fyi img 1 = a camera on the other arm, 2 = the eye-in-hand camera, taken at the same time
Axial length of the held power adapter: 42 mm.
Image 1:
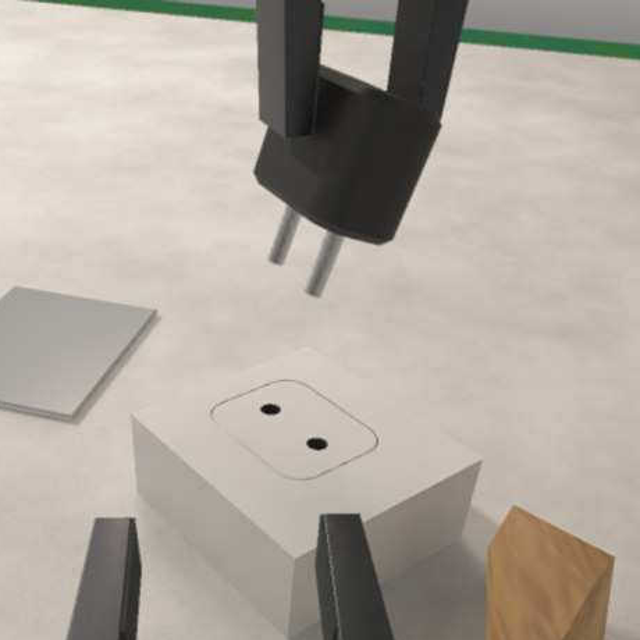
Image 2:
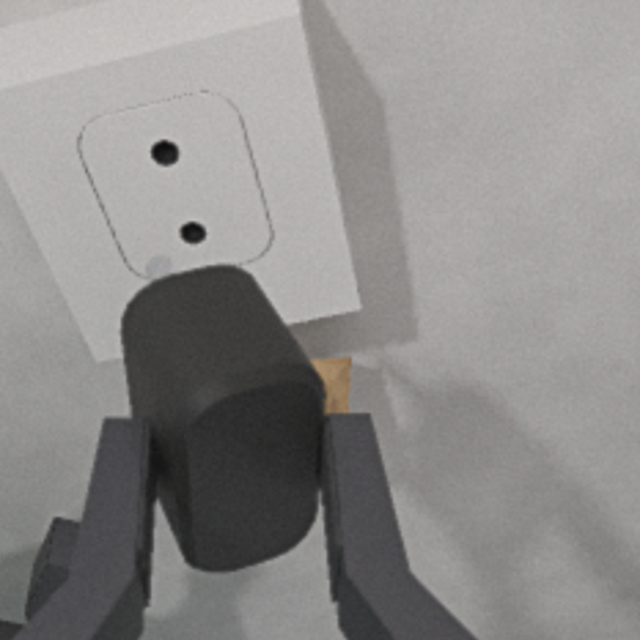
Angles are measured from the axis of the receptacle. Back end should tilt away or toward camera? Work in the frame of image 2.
away
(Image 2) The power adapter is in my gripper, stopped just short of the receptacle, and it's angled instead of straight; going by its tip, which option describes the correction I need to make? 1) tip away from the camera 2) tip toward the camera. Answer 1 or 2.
2
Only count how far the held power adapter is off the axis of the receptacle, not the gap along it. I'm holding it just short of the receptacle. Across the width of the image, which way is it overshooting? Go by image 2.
To the left.
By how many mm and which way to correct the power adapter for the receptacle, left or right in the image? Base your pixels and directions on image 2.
2.0 mm right
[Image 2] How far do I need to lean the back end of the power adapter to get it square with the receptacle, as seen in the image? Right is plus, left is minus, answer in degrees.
-20°
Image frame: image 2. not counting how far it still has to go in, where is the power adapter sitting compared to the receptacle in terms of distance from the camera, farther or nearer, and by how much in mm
nearer, 3.0 mm
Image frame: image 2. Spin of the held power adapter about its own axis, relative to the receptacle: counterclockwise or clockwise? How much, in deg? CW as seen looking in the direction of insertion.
14° clockwise
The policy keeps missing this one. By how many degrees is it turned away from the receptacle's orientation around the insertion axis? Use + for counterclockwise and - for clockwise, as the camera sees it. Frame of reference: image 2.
-14°
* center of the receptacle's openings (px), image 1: (293, 426)
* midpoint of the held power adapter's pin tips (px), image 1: (292, 278)
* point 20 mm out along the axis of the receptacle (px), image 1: (298, 359)
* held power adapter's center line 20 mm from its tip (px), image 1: (325, 191)
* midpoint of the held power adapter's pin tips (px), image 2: (162, 311)
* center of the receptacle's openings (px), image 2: (179, 194)
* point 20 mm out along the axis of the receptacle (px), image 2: (176, 255)
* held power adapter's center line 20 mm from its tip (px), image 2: (202, 386)
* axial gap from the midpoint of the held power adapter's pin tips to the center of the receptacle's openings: 39.9 mm
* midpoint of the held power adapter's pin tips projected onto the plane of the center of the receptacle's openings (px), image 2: (170, 180)
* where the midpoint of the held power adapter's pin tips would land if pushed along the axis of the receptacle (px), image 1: (282, 421)
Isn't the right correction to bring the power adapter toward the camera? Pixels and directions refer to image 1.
Yes
